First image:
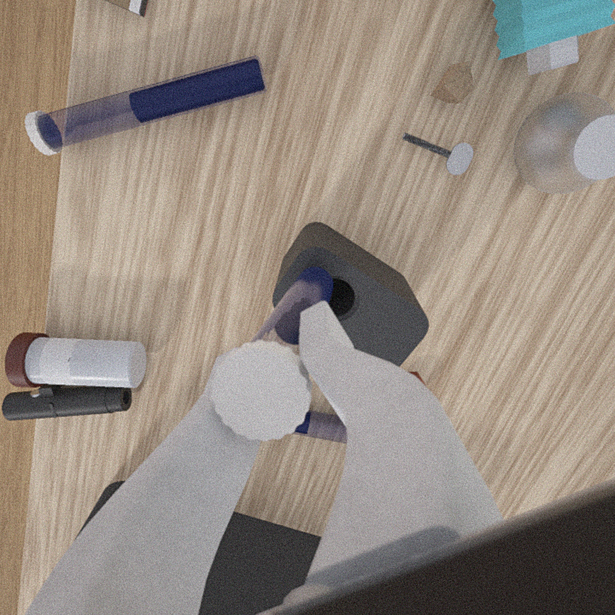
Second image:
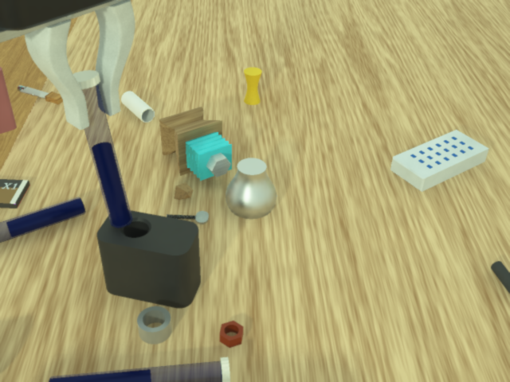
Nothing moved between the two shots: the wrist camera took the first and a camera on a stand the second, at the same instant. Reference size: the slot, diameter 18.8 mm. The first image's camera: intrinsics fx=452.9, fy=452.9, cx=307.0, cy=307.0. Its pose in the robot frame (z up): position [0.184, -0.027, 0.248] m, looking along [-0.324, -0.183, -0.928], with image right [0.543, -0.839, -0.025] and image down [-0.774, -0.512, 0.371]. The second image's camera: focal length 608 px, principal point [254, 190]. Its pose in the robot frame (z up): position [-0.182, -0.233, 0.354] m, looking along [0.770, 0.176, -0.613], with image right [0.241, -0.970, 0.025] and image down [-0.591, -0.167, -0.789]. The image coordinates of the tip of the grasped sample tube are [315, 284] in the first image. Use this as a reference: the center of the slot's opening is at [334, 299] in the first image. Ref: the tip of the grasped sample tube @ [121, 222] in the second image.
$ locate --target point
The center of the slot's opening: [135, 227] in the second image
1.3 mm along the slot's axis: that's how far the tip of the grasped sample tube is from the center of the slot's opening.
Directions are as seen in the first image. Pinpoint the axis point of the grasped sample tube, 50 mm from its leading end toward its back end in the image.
[301, 313]
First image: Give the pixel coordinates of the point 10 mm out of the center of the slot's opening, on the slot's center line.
[335, 307]
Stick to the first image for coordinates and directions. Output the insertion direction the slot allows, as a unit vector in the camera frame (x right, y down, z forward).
[0.02, -0.37, 0.93]
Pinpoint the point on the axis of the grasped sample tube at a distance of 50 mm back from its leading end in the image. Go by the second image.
[106, 163]
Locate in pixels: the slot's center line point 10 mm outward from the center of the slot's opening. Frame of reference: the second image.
[134, 217]
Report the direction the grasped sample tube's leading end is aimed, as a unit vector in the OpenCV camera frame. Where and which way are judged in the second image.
[0.10, 0.84, 0.53]
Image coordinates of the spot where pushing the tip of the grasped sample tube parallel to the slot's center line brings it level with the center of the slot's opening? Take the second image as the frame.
[122, 223]
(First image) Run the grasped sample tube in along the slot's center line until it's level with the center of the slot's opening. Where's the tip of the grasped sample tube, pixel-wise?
[315, 283]
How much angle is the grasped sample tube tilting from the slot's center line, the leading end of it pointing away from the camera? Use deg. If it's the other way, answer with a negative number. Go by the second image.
-7
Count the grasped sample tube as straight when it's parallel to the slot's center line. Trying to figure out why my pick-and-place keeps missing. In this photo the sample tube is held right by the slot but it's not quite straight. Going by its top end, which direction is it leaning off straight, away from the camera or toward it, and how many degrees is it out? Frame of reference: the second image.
Away from the camera, 7°
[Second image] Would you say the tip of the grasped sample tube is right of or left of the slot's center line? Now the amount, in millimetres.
Left, 9.5 mm
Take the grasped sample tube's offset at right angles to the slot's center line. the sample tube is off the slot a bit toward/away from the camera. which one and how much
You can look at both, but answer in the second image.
away, 6.8 mm
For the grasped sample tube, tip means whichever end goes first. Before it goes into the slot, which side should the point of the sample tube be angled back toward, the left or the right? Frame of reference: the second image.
It should be angled back toward the left.
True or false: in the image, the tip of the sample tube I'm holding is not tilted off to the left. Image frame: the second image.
True
